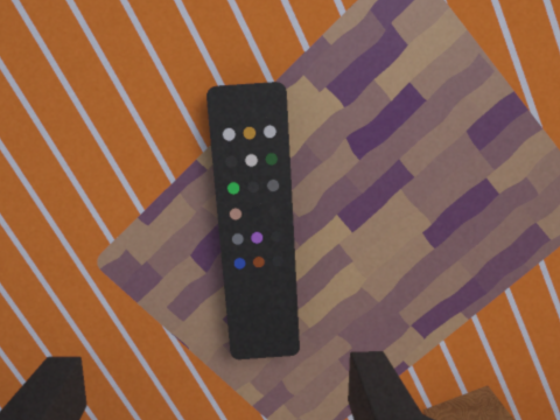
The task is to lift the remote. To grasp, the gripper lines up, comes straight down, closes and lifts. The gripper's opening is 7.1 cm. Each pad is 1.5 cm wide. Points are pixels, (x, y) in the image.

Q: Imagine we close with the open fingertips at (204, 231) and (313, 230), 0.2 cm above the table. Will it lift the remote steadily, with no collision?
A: Yes
